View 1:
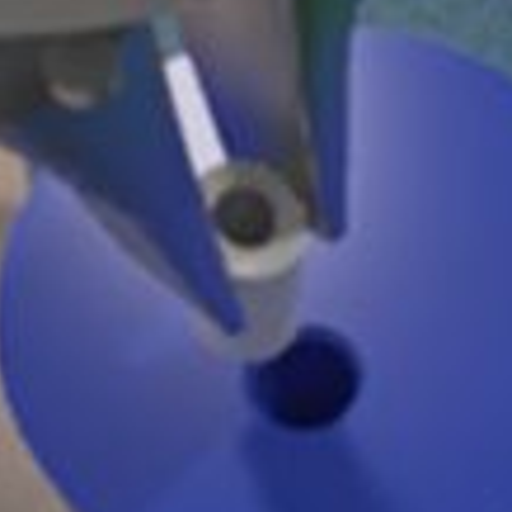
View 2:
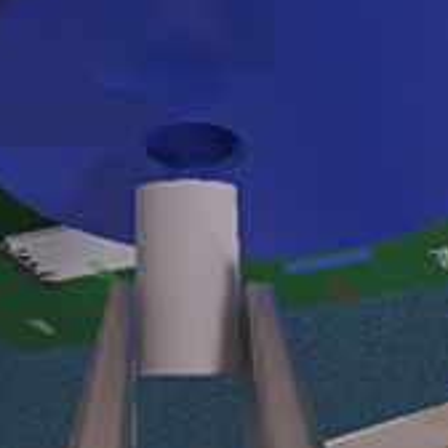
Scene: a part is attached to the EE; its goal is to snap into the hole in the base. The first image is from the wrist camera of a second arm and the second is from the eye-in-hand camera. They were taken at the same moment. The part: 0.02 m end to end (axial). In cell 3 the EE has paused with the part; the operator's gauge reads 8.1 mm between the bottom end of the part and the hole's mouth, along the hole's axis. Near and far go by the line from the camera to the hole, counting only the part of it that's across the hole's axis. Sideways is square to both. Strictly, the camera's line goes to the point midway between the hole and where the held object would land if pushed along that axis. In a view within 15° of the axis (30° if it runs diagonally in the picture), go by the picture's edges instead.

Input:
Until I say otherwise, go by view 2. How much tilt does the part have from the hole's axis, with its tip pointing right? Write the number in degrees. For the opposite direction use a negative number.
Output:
0
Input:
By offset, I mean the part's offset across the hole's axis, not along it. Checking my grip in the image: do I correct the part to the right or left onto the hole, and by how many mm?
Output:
Right, 0.7 mm
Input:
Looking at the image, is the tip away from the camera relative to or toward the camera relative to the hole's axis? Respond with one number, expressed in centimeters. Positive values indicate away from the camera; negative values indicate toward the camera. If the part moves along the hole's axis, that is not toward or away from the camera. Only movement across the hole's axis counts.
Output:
-0.57
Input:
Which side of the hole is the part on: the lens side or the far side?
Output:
the lens side
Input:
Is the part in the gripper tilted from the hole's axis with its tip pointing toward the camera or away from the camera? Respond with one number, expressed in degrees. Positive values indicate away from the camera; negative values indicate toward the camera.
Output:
-19
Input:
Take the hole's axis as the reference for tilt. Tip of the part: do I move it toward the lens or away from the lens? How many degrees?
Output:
Away from the lens, 19°
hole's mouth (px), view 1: [303, 378]
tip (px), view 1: [244, 307]
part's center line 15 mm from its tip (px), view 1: [245, 240]
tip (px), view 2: [185, 189]
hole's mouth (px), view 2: [190, 152]
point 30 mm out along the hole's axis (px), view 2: [199, 405]
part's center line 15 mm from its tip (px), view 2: [188, 328]
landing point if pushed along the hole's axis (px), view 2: [184, 128]
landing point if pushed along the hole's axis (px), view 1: [261, 355]
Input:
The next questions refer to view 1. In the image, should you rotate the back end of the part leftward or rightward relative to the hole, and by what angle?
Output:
Leftward, 9°
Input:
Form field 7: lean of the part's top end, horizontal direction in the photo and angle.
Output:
Right, 9°
